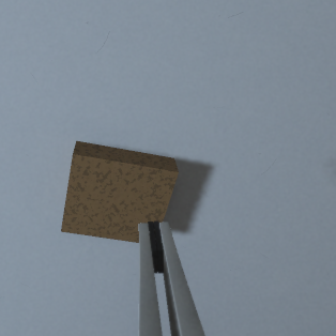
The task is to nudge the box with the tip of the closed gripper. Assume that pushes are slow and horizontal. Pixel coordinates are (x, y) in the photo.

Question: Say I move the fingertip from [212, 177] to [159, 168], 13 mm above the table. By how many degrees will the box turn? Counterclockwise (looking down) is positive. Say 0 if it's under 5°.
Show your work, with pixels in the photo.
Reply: In the photo, it goes mostly left.
The center of mass is at [117, 195].
The push's line passes above the center of mass.
Pushing left, above the center of mass, turns it counterclockwise.
Answer: 15
